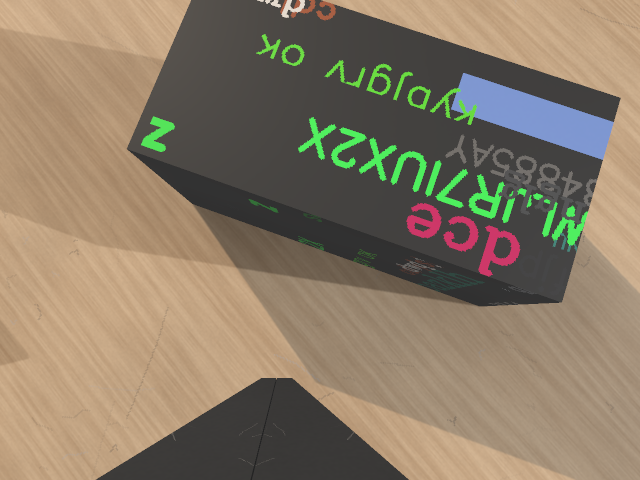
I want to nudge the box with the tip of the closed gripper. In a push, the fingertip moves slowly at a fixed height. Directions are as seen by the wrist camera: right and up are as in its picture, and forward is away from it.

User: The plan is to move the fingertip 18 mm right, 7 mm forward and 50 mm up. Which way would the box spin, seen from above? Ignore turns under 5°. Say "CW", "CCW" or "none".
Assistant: none

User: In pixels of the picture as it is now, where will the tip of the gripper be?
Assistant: (358, 169)

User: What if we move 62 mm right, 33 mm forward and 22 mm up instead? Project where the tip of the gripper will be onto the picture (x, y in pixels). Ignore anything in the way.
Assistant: (510, 283)

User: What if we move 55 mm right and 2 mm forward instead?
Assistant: (531, 395)
